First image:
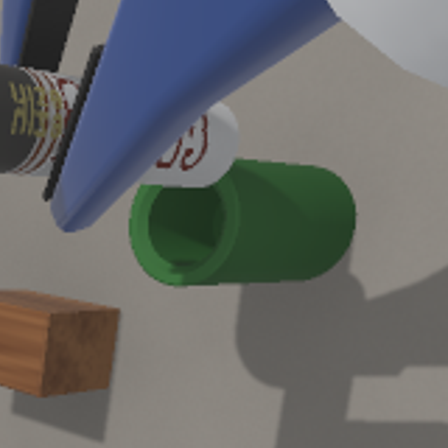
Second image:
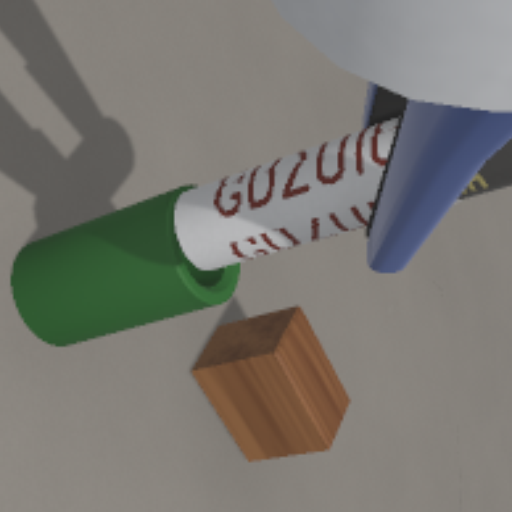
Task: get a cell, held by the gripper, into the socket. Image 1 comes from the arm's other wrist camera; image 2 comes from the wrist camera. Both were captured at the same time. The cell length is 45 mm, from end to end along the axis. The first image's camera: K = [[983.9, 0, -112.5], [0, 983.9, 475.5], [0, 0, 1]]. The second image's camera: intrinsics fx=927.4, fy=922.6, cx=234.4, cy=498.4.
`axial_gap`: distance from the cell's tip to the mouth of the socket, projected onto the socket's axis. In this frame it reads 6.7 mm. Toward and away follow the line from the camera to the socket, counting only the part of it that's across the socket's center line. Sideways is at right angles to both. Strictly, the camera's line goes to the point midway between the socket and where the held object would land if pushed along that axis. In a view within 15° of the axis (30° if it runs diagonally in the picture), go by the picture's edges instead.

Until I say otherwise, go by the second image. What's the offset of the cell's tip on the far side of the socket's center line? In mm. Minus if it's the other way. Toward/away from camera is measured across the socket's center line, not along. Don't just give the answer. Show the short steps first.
The second image: tip at (197, 231), socket at (206, 244)
The first image: tip at (203, 144), socket at (179, 221)
Let g be the gap along the axis, d the offset away from the second image's camera, and s the offset downward in the second image
s ≈ -2.0 mm
In the second image it looks -0.7 mm out along the axis: 0.83 g + 0.55 d = -0.7
In the first image it looks -9.4 mm across the axis (down is positive): 0.89 d - 0.45 s = -9.4
Solving: g = 6.8 mm, d = -11.6 mm
So: -11.6
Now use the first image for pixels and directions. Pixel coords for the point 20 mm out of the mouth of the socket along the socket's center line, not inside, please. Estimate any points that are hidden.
(85, 218)
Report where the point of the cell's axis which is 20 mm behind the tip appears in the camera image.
(99, 132)
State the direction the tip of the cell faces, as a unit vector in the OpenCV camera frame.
[0.78, -0.14, 0.61]
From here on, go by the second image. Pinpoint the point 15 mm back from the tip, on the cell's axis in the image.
(294, 201)
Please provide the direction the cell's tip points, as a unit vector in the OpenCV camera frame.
[-0.82, 0.08, 0.57]
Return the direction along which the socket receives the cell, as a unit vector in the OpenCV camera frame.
[-0.81, 0.10, 0.57]
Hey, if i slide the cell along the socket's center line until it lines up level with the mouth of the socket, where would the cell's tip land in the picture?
(157, 244)
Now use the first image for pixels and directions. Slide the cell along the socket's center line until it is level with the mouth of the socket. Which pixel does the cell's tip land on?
(233, 147)
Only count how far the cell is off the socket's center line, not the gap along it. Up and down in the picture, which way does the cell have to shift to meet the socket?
Down
